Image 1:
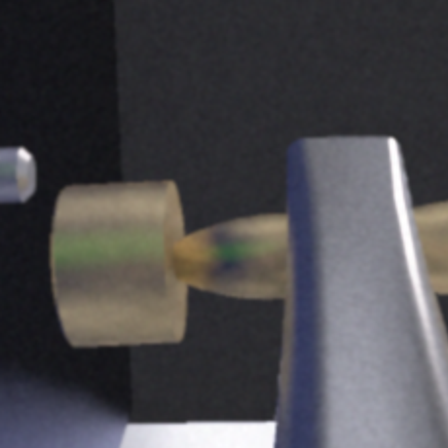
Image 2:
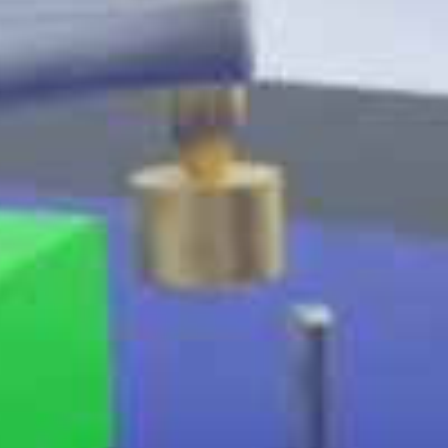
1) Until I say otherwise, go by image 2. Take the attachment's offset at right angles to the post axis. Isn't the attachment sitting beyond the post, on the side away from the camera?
No

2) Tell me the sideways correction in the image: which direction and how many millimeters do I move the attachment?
Right, 11.1 mm

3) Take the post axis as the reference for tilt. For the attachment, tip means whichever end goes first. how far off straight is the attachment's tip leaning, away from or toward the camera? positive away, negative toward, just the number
-3.3°

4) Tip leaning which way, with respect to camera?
Toward the camera.

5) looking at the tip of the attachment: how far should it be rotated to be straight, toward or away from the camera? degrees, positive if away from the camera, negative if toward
+3.3°
